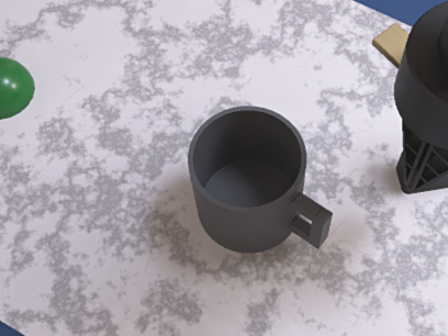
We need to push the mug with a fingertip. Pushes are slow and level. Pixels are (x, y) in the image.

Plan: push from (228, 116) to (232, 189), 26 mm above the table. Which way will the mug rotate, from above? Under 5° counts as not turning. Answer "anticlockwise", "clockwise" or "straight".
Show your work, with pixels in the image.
In the image, it goes mostly down.
The center of mass is at (254, 190). Projected to the push's height, it's at (254, 195).
The push's line passes left of the center of mass.
Pushing down, left of the center of mass, turns it counterclockwise.
Answer: anticlockwise
